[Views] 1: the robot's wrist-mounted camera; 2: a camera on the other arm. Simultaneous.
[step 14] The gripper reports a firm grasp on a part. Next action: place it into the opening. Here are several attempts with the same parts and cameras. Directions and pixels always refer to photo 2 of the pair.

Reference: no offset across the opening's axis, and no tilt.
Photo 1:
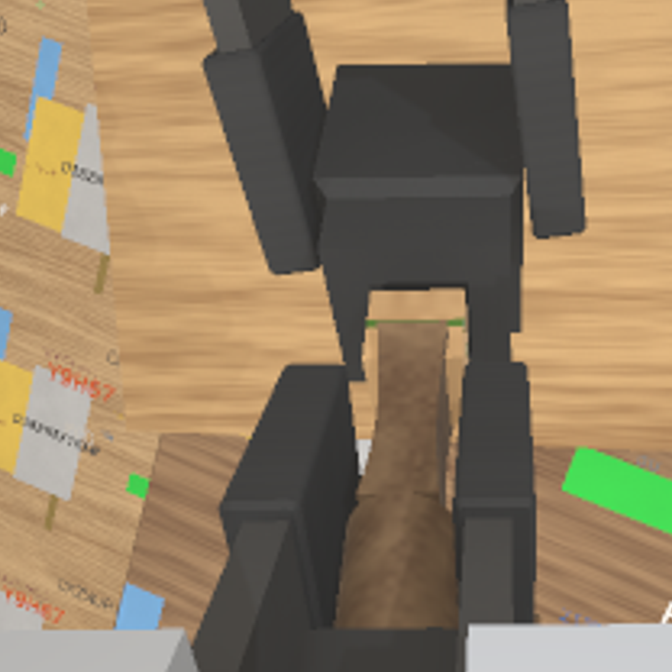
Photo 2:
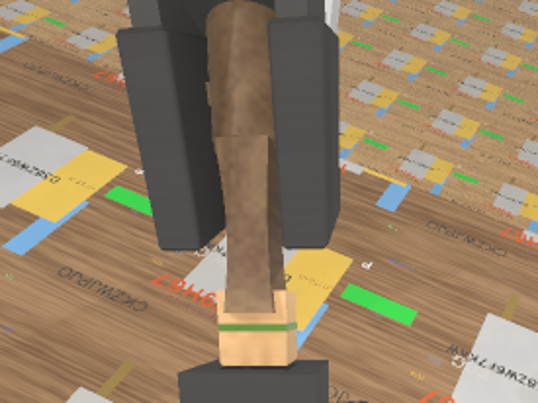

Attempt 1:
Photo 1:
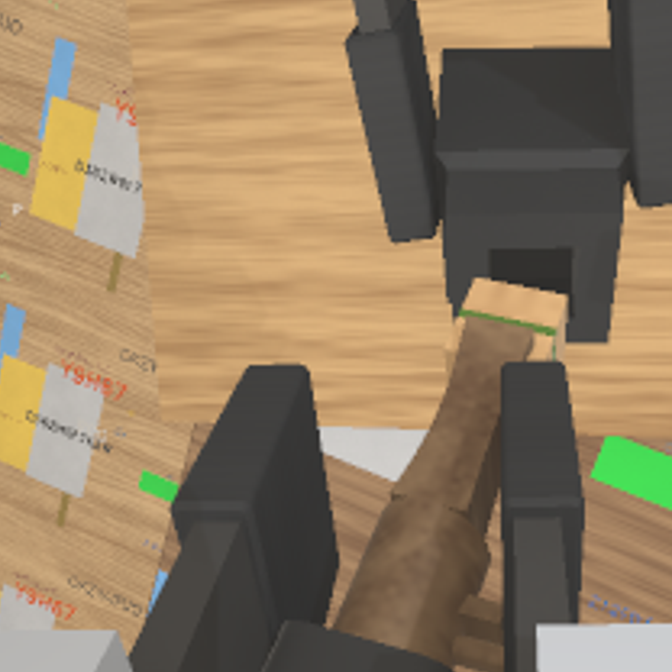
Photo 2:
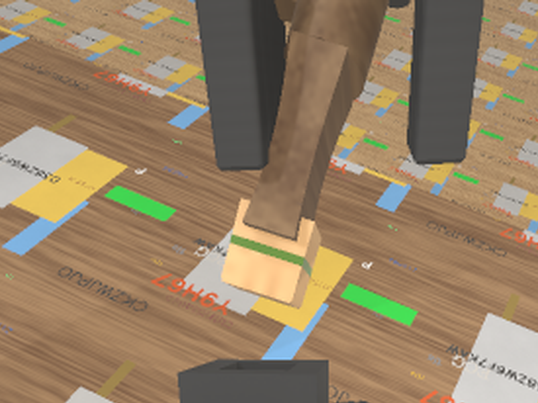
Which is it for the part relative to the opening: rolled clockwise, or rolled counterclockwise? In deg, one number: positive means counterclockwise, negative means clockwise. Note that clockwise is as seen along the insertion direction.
0.0

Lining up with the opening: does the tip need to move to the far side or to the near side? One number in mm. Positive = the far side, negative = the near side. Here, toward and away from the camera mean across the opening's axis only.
4.2

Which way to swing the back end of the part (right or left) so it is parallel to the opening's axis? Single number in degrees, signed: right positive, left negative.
-17.9

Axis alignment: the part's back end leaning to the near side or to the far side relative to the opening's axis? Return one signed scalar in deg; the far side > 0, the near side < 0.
1.2

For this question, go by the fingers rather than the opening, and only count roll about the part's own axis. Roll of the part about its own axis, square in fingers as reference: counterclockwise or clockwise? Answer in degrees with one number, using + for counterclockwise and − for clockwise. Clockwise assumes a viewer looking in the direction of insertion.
0.8

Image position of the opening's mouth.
(260, 365)

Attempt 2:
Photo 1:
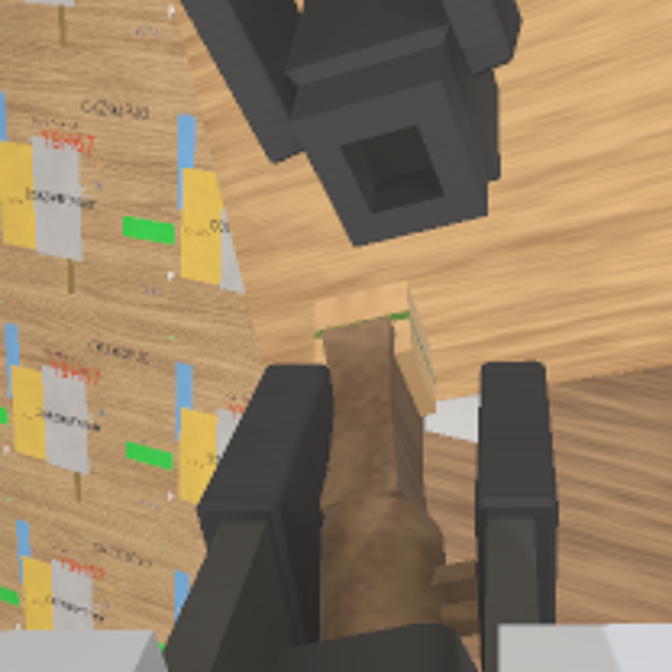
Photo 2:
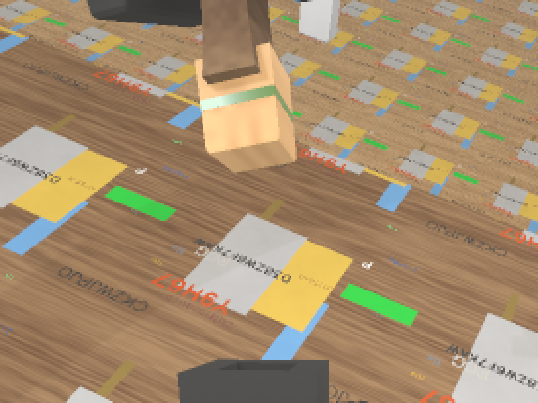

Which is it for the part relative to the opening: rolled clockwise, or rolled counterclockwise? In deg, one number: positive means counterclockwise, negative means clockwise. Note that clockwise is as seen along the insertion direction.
-4.7

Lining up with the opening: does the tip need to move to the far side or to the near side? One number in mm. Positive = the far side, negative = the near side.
0.1

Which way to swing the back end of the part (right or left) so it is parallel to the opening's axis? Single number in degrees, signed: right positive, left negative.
5.2

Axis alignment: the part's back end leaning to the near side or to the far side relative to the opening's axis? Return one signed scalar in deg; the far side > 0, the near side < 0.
3.5

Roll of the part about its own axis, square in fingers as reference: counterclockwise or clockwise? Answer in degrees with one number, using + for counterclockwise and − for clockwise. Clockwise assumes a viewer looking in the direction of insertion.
10.0

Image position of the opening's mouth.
(260, 365)

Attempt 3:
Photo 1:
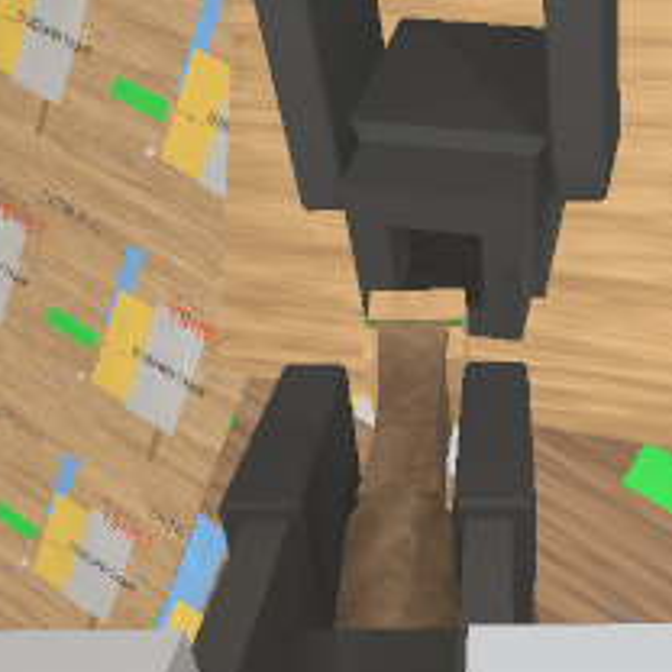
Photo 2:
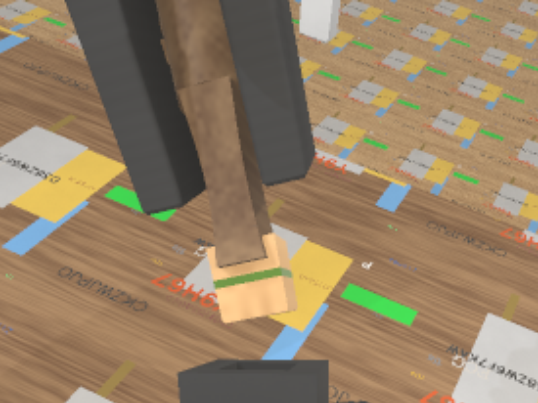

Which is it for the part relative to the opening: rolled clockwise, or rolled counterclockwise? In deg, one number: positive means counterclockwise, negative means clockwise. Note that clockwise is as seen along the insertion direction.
0.0

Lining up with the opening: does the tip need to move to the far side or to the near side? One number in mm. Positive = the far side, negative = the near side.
-1.5

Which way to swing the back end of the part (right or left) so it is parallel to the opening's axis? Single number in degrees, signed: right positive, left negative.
10.1

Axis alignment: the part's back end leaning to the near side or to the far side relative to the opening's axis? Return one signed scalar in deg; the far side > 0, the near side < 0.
1.8

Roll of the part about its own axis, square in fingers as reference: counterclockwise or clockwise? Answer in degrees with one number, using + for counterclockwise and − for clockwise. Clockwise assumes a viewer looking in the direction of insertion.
0.0

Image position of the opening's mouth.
(260, 365)
